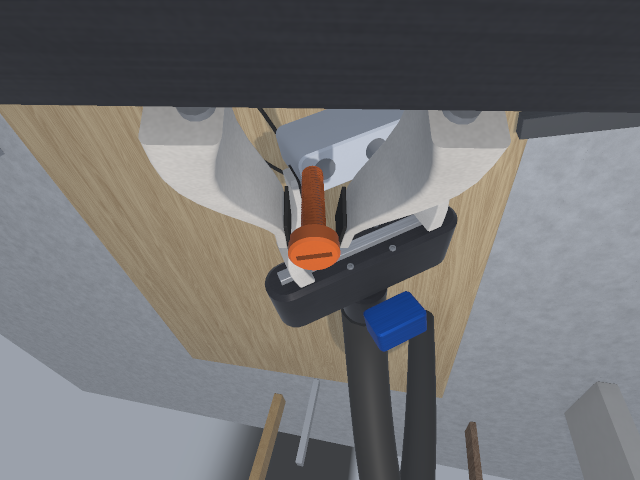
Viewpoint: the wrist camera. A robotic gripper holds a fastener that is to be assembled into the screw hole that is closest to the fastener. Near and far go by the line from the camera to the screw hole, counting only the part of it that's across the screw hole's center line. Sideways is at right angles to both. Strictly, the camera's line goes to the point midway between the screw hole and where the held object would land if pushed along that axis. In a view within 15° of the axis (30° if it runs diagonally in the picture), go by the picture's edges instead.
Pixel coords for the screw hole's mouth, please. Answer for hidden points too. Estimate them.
[324, 169]

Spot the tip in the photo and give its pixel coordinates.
[312, 174]

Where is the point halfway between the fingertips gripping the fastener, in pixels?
[313, 231]

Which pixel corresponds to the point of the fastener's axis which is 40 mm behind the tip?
[313, 240]

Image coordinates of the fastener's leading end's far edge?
[318, 181]

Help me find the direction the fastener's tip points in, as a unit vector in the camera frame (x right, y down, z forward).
[-0.02, -0.76, 0.65]

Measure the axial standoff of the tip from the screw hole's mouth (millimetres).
4.8 mm

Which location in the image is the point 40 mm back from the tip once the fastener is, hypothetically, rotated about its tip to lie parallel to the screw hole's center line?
[351, 223]

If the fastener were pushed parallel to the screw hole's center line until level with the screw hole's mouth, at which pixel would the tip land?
[308, 169]

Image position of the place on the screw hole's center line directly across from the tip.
[328, 174]

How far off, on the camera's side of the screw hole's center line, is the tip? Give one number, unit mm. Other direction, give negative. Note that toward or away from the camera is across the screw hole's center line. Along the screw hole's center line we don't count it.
5.9

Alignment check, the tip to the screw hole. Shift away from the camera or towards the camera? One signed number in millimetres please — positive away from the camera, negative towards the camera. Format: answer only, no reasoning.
5.9

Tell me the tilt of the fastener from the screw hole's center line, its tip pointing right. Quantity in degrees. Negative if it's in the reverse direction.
22

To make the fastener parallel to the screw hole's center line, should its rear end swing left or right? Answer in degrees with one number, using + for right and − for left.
22

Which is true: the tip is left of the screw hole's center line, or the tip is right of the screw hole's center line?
left

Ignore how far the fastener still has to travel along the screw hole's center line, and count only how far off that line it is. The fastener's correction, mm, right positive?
5.7 mm
